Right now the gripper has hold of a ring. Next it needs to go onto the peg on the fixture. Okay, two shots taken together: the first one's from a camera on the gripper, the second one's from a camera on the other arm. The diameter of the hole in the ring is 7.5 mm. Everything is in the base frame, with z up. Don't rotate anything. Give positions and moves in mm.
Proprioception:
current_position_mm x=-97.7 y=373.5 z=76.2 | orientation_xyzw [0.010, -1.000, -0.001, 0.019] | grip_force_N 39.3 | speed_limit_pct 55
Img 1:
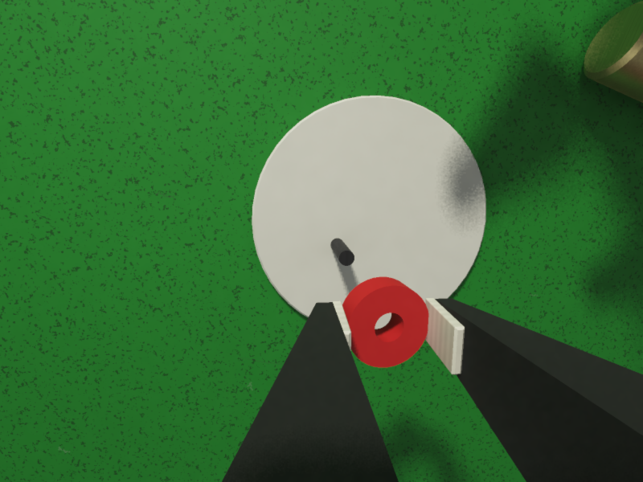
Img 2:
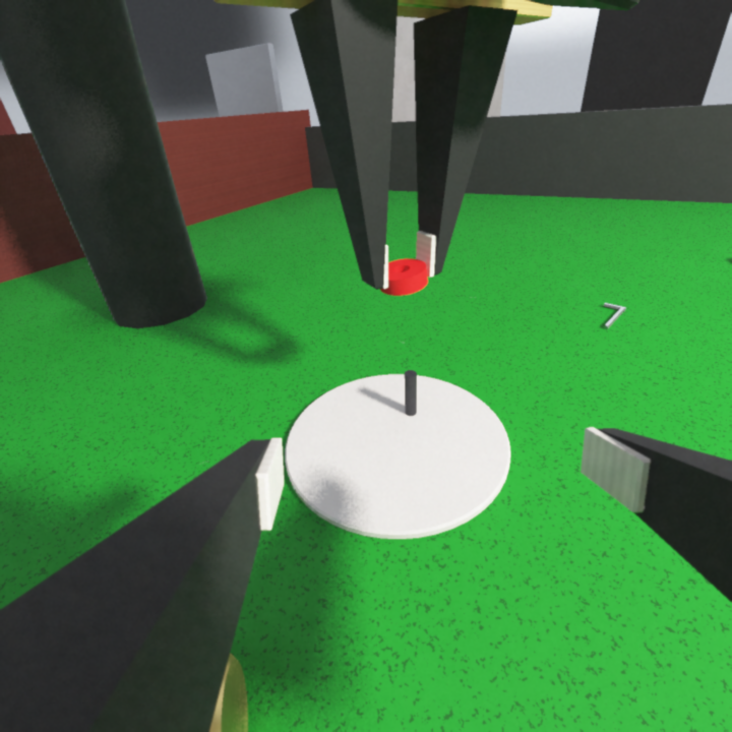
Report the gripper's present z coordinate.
76.2 mm

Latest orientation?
[0.010, -1.000, -0.001, 0.019]
